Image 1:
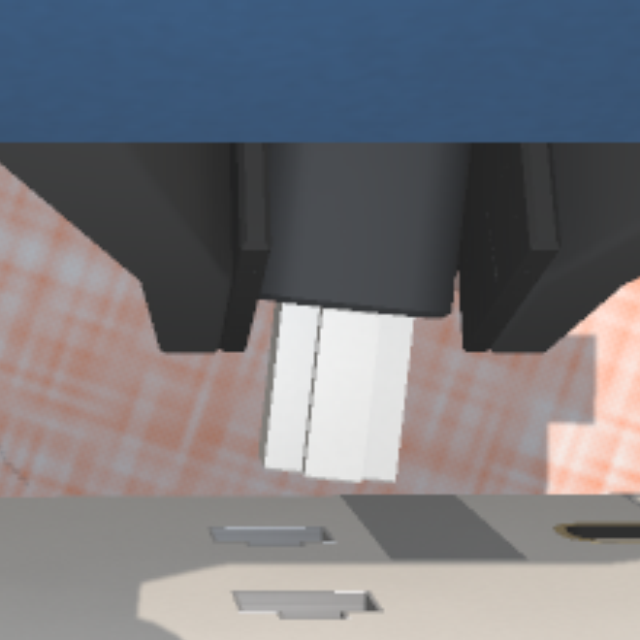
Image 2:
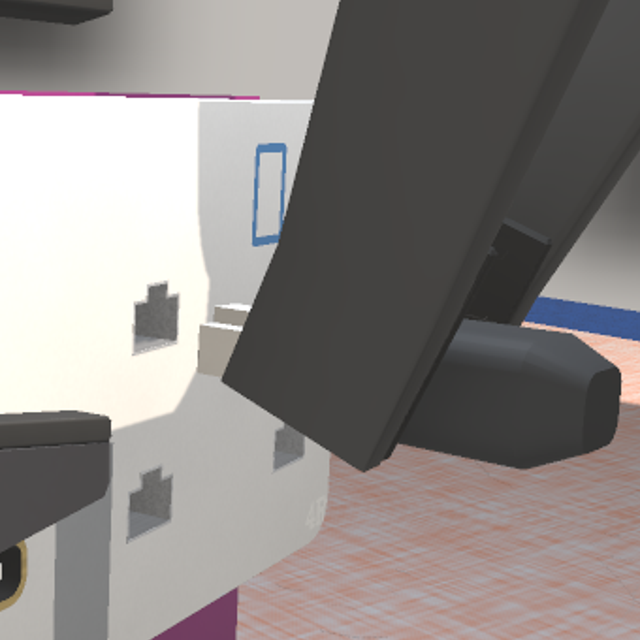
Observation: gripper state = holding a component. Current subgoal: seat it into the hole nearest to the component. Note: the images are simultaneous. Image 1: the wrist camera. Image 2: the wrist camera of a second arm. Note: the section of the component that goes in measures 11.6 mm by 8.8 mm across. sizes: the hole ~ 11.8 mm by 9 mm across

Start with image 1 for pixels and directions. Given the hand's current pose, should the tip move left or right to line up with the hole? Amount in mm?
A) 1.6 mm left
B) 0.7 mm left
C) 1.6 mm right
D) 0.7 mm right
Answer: A
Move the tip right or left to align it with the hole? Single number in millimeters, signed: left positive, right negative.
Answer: 1.6
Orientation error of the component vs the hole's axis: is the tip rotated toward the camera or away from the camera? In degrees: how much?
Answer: toward, 1°
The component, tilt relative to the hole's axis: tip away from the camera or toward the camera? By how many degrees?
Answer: toward, 1°
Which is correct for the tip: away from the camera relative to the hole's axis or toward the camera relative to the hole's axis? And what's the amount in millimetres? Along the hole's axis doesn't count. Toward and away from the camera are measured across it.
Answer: away, 1.5 mm
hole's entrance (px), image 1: (305,601)
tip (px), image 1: (325,470)
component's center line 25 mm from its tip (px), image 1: (356,193)
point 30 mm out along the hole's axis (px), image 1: (307,266)
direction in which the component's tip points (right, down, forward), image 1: [-0.11, 0.99, 0.04]
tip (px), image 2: (221,344)
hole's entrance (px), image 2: (156,323)
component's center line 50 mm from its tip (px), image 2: (597,408)
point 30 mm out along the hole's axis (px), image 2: (355,350)
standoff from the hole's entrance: 11.6 mm
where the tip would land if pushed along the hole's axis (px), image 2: (149,333)
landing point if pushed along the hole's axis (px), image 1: (324,597)
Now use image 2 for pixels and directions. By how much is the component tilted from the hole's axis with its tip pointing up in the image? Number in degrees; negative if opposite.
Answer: 1
